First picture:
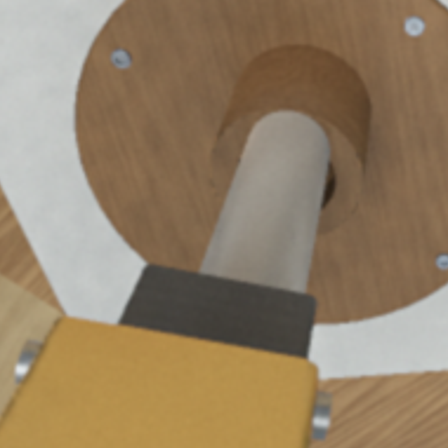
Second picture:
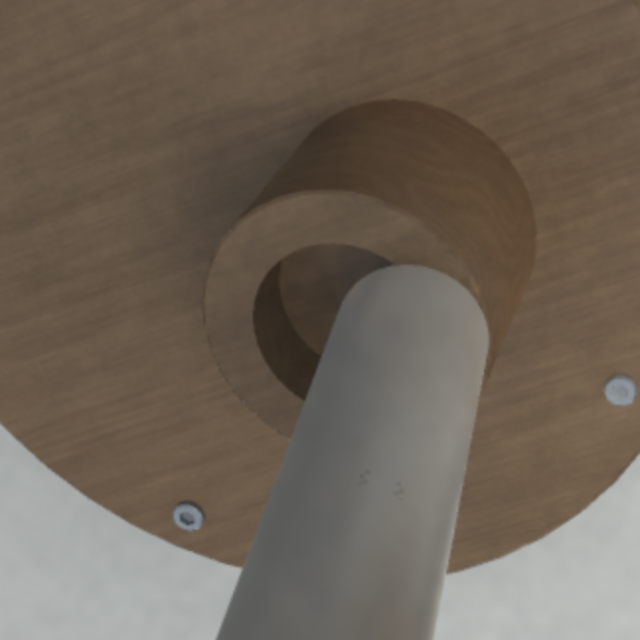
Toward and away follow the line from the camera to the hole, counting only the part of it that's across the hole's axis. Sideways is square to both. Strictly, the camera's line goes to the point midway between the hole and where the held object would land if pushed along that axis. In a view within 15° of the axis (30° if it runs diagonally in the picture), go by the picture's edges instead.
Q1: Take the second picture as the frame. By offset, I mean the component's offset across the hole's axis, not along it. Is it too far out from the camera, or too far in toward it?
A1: Too far in toward the camera, 4.9 mm.
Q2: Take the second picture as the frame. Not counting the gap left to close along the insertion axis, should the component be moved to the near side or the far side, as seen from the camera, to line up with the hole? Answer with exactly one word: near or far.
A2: far
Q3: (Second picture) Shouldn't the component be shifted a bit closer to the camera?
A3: No
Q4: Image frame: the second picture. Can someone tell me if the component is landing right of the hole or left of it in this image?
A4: It's landing right of it.
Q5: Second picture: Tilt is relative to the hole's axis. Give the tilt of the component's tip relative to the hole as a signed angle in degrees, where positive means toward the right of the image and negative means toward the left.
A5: -5°
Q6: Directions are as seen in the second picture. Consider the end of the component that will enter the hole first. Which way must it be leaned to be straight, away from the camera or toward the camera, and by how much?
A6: Toward the camera, 4°
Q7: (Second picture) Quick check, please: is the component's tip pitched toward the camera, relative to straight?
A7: No
